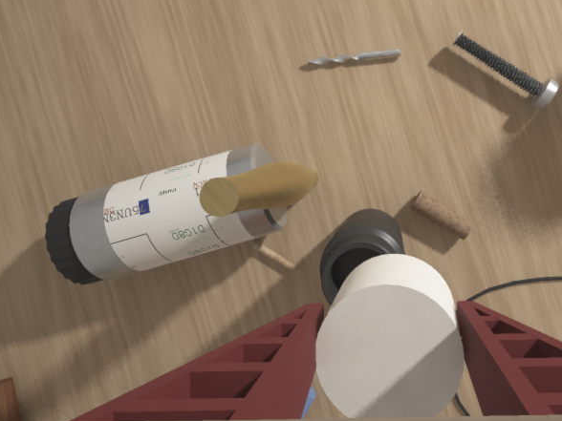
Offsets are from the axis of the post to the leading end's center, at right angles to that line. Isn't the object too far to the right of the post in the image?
Yes
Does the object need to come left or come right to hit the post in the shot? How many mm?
Left, 13 mm
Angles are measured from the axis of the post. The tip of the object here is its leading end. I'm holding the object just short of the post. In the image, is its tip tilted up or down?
Up
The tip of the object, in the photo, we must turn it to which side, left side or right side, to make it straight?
left
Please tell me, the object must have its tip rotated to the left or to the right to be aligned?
To the left.
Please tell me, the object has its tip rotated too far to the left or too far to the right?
Too far to the right.
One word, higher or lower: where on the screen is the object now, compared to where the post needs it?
higher
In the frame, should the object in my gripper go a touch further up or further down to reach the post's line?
down
